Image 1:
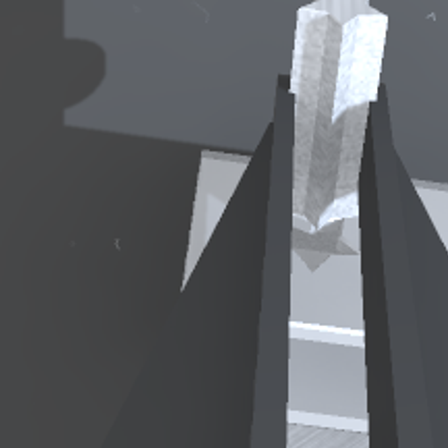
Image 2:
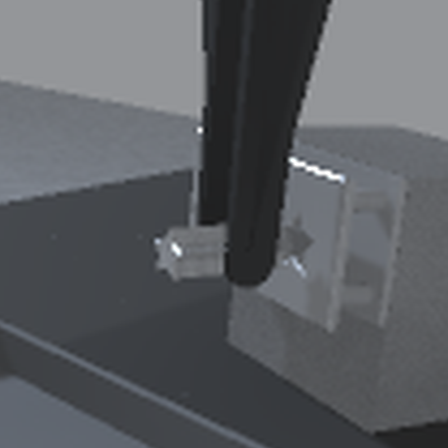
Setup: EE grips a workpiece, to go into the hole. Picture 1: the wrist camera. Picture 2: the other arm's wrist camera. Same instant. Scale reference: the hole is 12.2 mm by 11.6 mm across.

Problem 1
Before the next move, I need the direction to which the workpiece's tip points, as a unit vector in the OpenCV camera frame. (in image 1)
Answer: [-0.08, 0.85, 0.52]
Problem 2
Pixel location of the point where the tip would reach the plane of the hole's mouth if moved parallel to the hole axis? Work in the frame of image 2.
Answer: [294, 243]
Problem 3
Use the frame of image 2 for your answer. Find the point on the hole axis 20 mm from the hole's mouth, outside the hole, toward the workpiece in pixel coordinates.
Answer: [213, 248]
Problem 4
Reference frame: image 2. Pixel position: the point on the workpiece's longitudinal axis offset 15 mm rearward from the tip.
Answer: [218, 249]
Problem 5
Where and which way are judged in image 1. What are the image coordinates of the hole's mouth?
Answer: [312, 237]
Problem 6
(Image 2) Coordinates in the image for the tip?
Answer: [276, 244]
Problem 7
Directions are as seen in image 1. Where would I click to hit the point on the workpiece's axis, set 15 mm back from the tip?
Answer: [331, 101]
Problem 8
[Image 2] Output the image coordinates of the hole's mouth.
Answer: [294, 242]
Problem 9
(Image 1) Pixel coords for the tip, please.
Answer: [317, 206]
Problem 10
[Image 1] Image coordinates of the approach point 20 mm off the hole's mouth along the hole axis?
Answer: [340, 100]
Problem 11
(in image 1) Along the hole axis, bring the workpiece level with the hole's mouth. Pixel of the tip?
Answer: [311, 237]
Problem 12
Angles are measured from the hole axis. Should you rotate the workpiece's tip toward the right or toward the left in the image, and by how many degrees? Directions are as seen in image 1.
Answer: Toward the left, 3°
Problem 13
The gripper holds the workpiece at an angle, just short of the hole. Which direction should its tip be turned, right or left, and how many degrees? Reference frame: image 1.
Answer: Left, 3 degrees
